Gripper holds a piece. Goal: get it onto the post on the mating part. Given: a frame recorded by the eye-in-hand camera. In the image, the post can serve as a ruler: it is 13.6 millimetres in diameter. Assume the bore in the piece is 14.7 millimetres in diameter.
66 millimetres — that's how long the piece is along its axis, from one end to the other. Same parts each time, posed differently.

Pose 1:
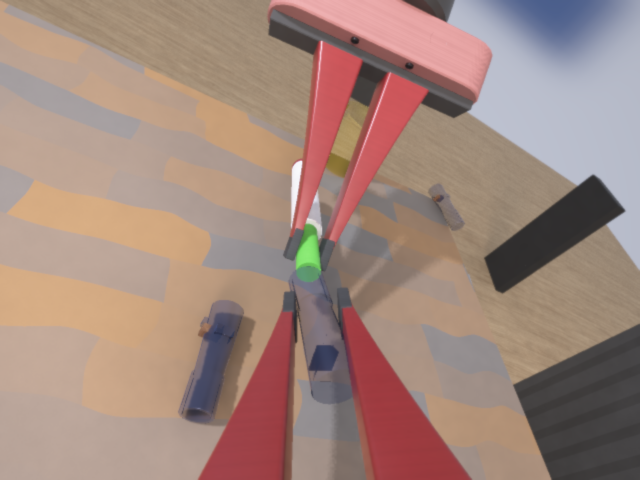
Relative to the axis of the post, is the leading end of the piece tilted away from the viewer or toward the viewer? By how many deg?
0.0 deg
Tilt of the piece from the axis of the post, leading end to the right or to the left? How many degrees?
9.1 deg left
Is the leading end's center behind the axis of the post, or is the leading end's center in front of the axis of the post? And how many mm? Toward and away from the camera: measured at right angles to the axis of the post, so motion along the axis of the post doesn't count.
4.6 mm in front
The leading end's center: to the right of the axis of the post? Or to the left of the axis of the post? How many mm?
1.6 mm left
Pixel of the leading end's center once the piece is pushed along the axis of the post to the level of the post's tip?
(305, 265)
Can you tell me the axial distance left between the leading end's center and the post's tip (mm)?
12.2

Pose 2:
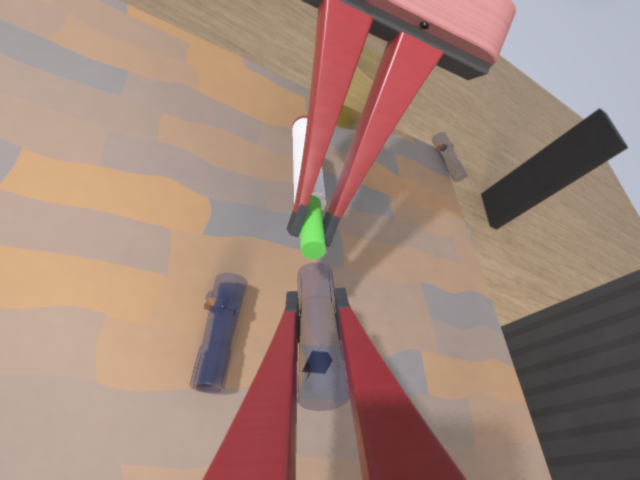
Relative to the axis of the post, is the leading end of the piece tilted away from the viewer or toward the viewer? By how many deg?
0.0 deg
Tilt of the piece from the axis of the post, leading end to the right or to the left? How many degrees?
0.0 deg
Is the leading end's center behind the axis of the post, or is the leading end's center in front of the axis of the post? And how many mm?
0.0 mm
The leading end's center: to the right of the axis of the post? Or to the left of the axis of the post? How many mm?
0.0 mm
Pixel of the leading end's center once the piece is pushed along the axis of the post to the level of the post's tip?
(313, 250)
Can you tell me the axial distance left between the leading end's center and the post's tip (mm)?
17.4

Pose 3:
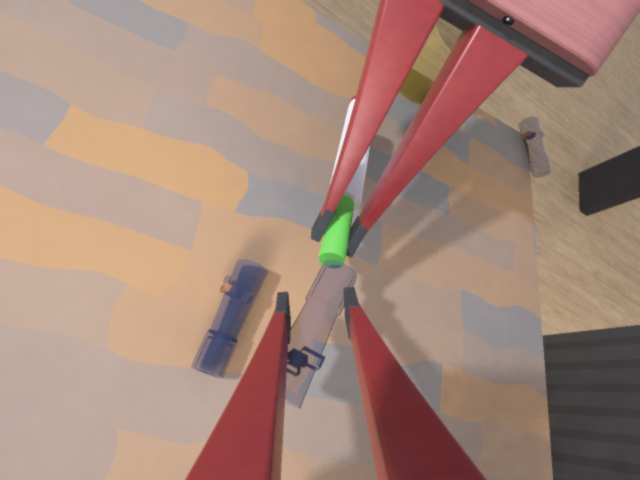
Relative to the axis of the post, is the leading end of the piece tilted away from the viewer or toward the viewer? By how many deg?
10.0 deg toward
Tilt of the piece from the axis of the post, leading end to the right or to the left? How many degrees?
13.9 deg right
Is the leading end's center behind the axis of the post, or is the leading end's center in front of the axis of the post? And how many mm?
0.9 mm in front
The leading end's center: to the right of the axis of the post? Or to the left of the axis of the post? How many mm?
5.4 mm right
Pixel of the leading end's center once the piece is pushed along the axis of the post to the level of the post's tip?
(341, 261)
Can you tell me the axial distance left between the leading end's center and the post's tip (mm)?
5.1

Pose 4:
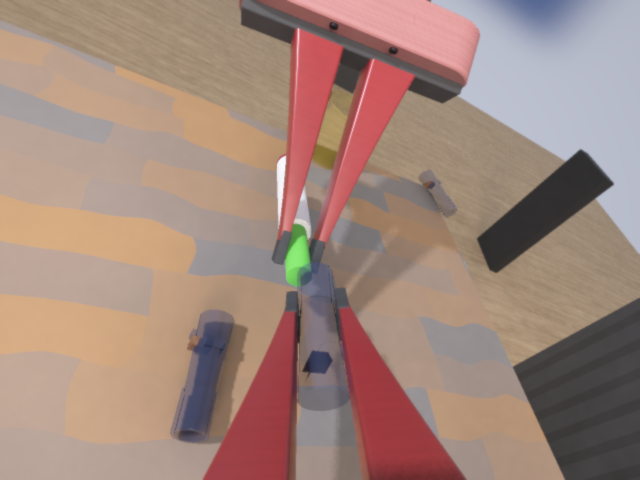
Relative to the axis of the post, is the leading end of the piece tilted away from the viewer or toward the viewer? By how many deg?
8.3 deg toward
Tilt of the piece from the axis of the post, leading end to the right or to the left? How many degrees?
2.9 deg right
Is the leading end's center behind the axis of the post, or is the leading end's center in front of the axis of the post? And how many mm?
2.3 mm in front
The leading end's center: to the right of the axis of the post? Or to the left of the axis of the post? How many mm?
8.2 mm right
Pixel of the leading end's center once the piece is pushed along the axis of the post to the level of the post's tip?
(314, 271)
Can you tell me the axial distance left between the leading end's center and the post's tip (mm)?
2.2

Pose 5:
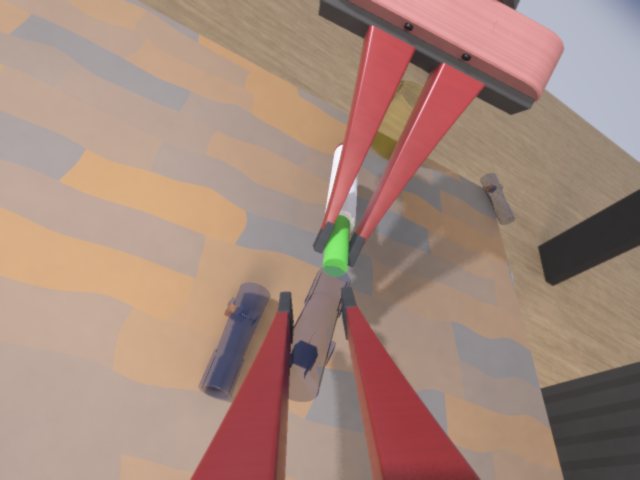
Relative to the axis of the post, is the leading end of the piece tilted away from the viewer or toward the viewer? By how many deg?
4.9 deg away
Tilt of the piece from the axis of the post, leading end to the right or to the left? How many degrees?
9.7 deg right
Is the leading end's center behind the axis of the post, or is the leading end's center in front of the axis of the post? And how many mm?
2.4 mm in front
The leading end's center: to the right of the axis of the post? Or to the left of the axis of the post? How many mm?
0.3 mm left
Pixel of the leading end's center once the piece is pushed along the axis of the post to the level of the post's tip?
(334, 264)
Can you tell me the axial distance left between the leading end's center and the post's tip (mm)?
12.3
